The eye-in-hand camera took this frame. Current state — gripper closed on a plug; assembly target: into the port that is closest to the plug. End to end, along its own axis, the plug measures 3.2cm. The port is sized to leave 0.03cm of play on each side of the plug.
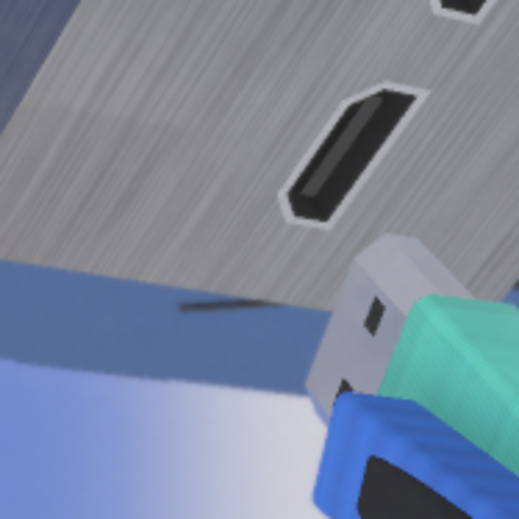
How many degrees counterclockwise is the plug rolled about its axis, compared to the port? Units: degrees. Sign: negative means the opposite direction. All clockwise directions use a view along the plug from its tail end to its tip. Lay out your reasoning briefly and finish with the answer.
Across its tip, its midline runs from [319, 411] to [389, 232]
Matched to the port, that would run from [319, 411] to [389, 232]
So it's rolled about 0°
=> 0
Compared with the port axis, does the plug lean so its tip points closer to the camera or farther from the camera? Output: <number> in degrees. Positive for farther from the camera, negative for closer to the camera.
+12
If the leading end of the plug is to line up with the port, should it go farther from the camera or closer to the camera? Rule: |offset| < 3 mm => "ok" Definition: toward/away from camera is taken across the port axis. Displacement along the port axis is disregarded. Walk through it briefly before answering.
Tip at [354, 322], port at [344, 154]
Gap along the axis ≈ 16.4 mm
Pushed straight in, it lands at [285, 140]
Its miss has a component of 34.0 px closer to the camera
Scale that way ≈ 8.46 px/mm
Offset = 34.0 / 8.46 = 4.0 mm
=> farther
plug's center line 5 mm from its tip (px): [391, 366]
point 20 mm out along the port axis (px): [436, 380]
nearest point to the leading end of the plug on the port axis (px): [417, 335]
